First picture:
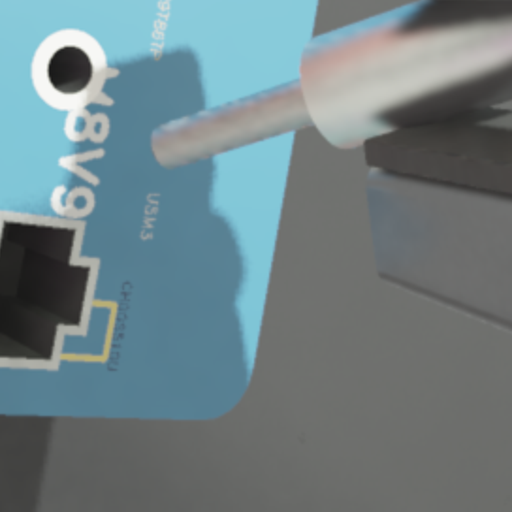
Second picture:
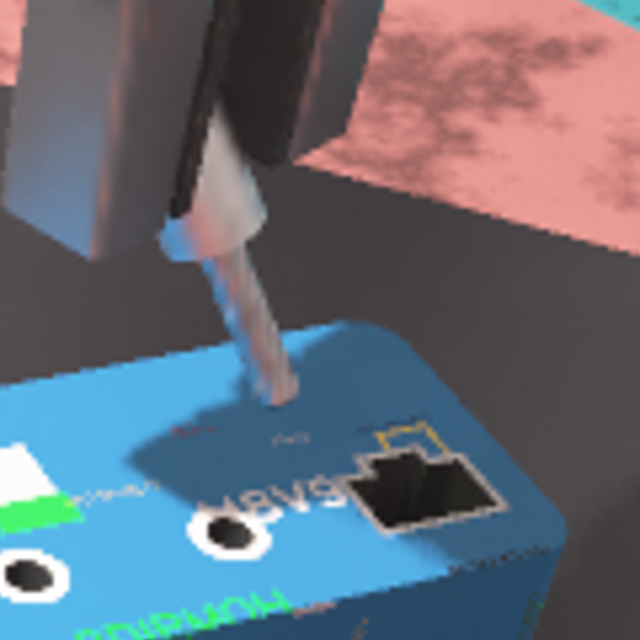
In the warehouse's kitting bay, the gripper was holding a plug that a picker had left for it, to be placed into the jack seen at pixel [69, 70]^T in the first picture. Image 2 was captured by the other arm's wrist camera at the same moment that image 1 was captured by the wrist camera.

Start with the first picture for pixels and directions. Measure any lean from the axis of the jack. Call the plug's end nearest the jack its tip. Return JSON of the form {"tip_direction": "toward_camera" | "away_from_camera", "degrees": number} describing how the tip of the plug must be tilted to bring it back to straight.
{"tip_direction": "away_from_camera", "degrees": 21.2}
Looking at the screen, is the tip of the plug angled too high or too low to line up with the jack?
Too low
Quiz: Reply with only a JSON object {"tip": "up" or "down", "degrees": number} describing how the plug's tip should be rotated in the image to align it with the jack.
{"tip": "up", "degrees": 22.0}
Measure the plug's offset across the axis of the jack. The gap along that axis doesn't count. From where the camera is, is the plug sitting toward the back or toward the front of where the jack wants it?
back
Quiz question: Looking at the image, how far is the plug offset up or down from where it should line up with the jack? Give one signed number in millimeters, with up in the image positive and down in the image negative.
-5.8 mm
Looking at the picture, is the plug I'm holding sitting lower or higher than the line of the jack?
lower
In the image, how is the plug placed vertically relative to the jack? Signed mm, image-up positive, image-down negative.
-5.8 mm
